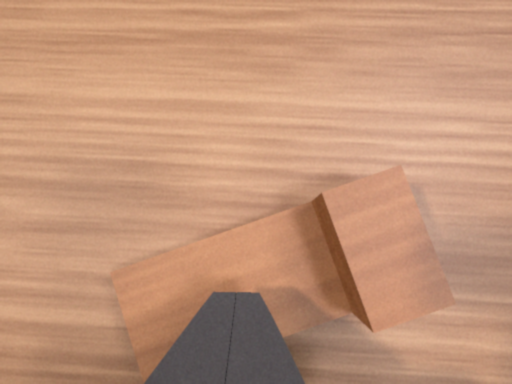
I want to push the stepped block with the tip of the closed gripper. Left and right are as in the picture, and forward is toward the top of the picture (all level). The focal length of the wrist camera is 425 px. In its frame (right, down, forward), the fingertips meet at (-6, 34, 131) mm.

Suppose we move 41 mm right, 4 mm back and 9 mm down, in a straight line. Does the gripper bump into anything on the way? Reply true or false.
true

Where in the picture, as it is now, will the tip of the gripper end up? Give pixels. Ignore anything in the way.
(363, 312)

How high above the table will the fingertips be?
25 mm
